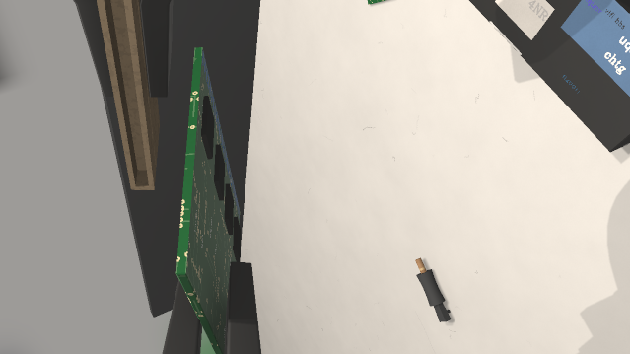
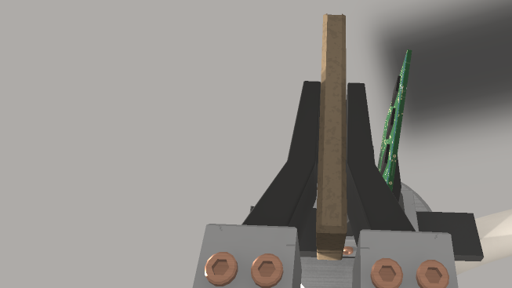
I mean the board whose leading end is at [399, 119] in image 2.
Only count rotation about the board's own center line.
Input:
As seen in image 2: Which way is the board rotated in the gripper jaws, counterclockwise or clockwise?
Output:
Clockwise

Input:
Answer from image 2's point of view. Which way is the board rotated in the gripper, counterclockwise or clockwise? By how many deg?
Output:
11° clockwise
